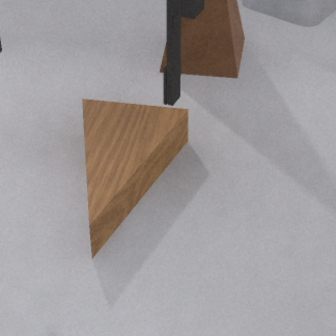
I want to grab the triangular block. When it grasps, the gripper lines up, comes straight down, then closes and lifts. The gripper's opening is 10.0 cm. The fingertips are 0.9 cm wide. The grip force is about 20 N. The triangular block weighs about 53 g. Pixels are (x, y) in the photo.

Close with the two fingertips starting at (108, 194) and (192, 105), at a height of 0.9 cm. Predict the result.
A finger hits the triangular block on the way in.
